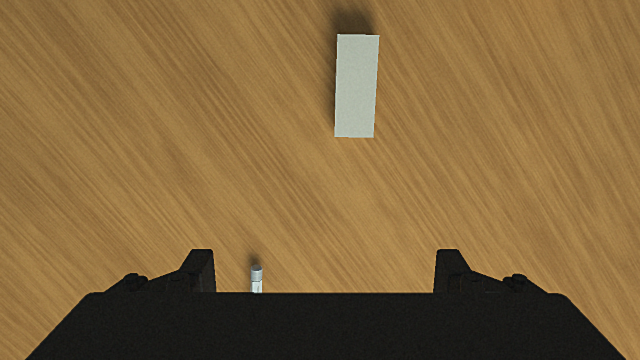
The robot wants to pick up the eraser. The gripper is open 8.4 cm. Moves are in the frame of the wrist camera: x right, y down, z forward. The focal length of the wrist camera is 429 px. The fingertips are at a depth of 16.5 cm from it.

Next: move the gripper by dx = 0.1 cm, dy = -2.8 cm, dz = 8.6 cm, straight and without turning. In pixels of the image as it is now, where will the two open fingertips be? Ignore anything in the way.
(252, 193) and (396, 193)

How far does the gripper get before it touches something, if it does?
All the way
